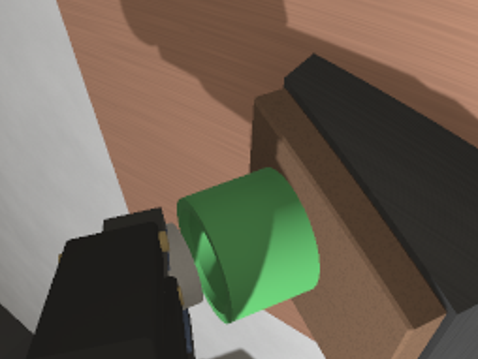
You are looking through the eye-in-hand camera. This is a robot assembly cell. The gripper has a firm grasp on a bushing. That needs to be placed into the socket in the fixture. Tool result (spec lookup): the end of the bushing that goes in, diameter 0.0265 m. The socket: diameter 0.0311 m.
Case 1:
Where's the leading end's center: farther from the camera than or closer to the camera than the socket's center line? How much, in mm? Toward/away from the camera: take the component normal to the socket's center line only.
Hard to tell from this view: somewhere between 5.0 mm closer and 7.0 mm farther. A closer look or another angle would help.
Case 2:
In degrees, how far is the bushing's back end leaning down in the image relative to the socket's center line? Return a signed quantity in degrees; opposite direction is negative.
0
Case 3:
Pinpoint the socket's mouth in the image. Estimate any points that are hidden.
x=203, y=261
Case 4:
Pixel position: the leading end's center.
x=185, y=262
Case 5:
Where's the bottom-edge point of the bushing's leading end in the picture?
x=200, y=302
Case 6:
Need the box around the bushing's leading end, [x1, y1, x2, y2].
[168, 222, 202, 302]
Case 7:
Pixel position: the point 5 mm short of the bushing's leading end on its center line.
x=170, y=268
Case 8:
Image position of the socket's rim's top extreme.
x=185, y=214
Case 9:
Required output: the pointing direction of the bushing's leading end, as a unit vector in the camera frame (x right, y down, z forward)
[0.92, -0.35, 0.17]
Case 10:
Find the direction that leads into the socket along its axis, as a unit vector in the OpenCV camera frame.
[0.92, -0.35, 0.17]
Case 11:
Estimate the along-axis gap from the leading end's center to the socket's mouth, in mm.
5.6 mm
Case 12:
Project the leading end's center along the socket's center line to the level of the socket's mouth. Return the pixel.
x=201, y=256
